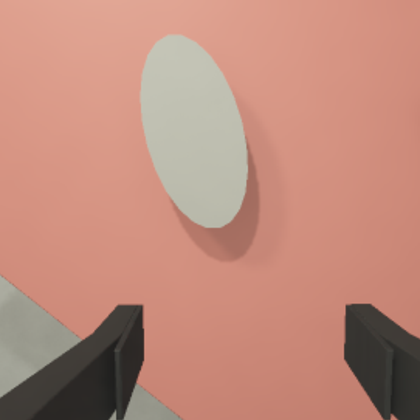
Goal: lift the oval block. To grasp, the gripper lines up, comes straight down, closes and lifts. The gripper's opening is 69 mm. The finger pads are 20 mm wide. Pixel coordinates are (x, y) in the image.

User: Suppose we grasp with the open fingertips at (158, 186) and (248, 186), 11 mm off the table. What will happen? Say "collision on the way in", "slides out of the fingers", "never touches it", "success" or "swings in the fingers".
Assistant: success
